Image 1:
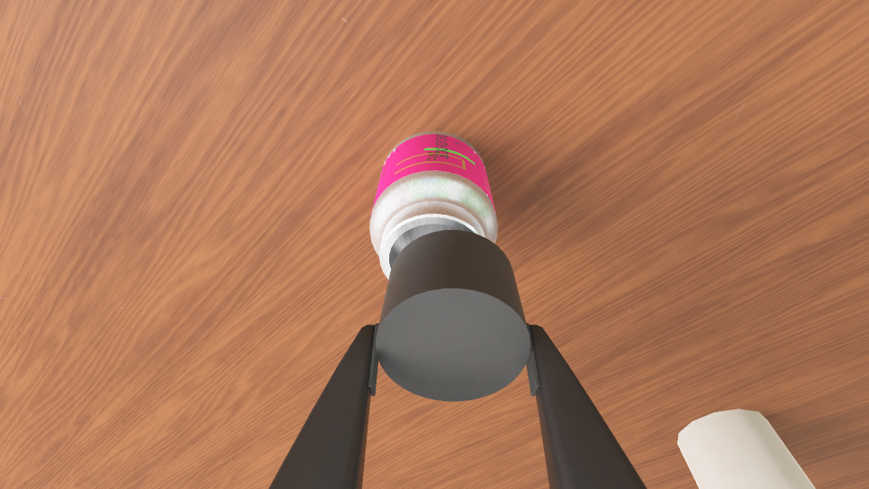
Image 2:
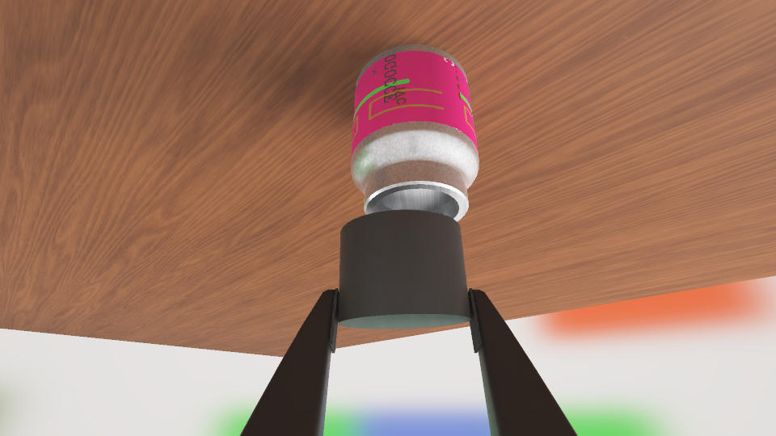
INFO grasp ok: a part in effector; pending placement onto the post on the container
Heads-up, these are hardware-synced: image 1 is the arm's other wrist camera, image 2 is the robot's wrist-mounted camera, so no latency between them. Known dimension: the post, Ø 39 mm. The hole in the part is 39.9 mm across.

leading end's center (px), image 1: [451, 284]
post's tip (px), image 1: [433, 261]
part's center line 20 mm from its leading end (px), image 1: [452, 323]
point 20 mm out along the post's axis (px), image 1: [433, 300]
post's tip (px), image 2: [416, 211]
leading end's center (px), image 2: [400, 233]
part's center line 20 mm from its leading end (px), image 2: [402, 289]
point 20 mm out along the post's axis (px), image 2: [418, 261]
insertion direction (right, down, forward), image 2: [0.00, -0.88, 0.47]
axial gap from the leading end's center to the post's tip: 9.9 mm
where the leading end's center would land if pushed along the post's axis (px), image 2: [399, 209]
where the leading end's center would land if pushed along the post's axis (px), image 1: [450, 265]

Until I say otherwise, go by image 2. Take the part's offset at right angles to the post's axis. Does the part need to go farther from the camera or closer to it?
Farther from the camera, by 2.5 mm.

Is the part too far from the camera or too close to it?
Too close to the camera, by 2.5 mm.

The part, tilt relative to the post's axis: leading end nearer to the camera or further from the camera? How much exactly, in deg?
nearer, 6°

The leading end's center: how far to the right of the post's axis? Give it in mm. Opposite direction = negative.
-6.0

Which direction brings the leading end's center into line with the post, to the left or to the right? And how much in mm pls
right, 6.0 mm

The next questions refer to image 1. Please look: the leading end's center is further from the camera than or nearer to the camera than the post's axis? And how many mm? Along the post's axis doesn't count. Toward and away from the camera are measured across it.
further, 2.2 mm

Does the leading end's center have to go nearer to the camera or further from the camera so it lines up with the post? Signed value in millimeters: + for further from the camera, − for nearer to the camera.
-2.2
